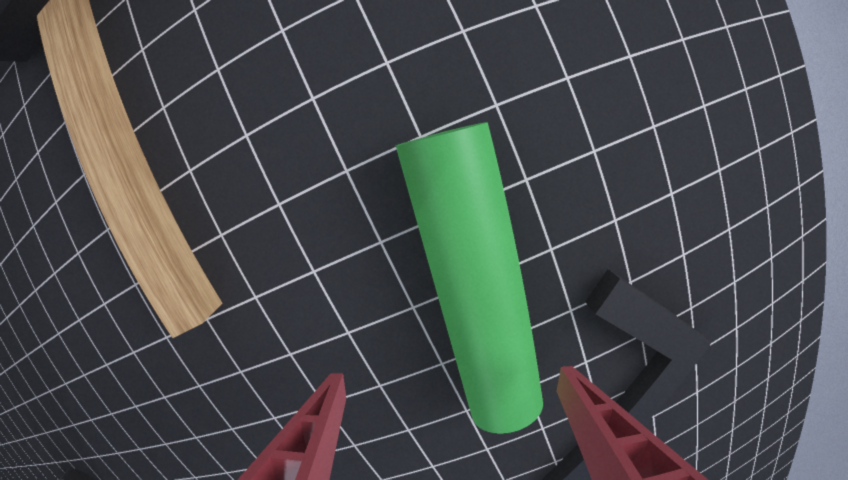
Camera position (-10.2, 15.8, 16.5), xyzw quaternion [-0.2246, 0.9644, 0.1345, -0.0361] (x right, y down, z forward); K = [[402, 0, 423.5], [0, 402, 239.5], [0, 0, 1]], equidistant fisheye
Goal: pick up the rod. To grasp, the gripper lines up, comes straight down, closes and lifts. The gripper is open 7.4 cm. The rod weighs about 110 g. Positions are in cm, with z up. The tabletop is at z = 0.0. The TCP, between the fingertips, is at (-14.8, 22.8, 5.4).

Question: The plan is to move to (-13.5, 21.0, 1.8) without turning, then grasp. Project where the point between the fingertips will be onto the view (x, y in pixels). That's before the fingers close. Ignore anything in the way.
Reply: (438, 285)

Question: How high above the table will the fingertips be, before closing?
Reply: 1.8 cm

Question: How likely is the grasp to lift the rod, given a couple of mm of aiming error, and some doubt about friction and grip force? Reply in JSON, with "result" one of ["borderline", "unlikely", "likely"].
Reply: {"result": "borderline"}
